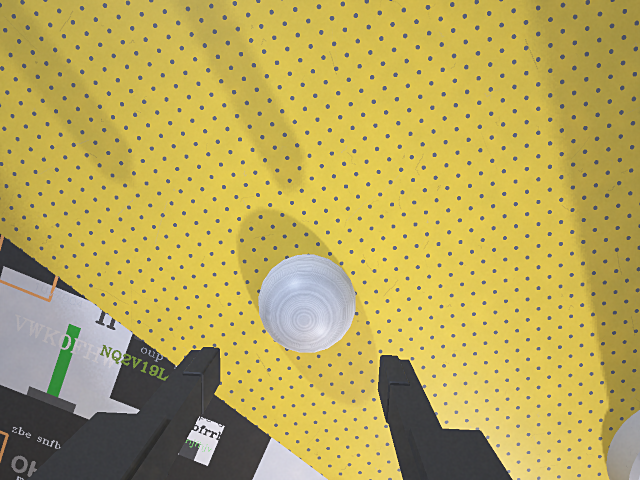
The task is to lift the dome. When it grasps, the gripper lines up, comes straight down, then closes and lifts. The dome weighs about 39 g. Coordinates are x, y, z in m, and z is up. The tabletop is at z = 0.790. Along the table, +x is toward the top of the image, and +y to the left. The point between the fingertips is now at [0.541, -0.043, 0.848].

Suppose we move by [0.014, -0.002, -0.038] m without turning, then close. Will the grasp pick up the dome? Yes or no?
No

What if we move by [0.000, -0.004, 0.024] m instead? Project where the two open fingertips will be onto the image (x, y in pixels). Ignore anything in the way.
[212, 396] and [398, 404]

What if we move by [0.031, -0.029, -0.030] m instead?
[286, 287] and [423, 293]

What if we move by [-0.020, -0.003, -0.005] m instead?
[230, 397] and [381, 404]

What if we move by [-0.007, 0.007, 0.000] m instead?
[206, 378] and [363, 385]
